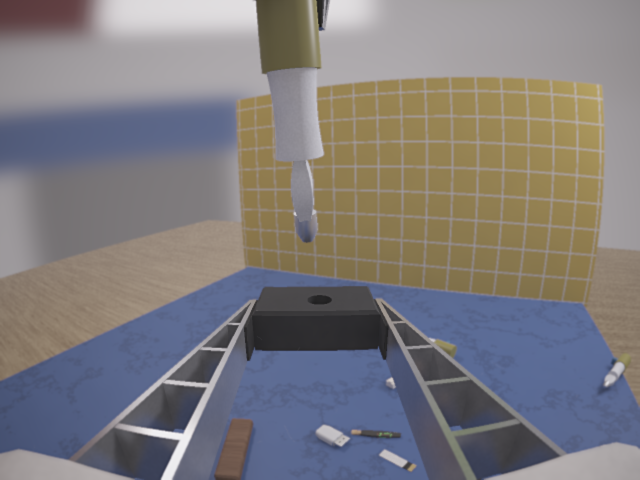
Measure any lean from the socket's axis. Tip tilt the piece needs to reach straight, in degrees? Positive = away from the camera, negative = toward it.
-11.2°
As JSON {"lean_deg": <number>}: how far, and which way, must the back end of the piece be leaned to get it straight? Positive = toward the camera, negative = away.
{"lean_deg": -11.2}
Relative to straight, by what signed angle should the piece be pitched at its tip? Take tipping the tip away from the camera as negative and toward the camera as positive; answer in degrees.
+11.2°
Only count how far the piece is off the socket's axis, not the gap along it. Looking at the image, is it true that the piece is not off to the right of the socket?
Yes
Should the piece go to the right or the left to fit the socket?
It should go to the right.
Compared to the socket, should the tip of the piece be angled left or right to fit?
Left.
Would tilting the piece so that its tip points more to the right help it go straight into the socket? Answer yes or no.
no
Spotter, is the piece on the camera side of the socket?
No
